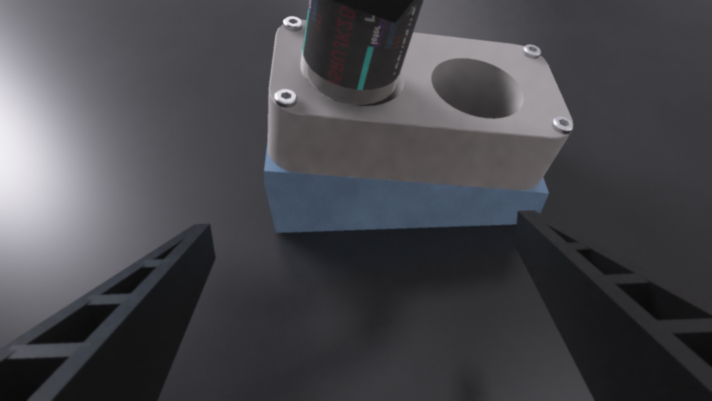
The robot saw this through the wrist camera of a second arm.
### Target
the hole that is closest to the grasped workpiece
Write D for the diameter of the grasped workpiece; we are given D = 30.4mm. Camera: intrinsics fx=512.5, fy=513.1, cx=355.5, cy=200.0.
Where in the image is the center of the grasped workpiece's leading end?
(348, 76)
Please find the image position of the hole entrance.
(356, 73)
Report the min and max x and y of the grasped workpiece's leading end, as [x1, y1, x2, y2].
[306, 50, 388, 104]
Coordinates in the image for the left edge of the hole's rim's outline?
(308, 65)
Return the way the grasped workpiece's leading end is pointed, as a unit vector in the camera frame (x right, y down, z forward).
[-0.20, 0.61, 0.76]
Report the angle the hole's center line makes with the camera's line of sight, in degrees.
54°
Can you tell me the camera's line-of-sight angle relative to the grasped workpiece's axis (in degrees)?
53°
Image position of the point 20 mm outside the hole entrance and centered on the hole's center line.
(366, 18)
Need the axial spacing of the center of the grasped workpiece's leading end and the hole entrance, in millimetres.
2.5 mm
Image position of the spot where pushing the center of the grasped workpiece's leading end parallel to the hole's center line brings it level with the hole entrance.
(347, 82)
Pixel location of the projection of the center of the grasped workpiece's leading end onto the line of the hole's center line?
(357, 67)
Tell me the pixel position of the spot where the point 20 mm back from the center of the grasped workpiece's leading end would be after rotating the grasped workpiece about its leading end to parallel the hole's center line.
(357, 19)
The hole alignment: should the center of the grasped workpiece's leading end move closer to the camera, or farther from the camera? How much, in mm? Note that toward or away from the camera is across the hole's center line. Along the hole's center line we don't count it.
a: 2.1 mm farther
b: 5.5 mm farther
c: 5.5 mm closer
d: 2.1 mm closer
b
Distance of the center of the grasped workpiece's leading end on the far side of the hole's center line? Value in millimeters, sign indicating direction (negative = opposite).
-5.5
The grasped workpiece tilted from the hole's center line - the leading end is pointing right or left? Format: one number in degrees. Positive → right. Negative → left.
-3
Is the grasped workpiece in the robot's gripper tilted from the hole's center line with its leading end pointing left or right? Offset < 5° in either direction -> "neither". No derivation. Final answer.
neither
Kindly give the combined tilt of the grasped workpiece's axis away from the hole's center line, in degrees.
3°
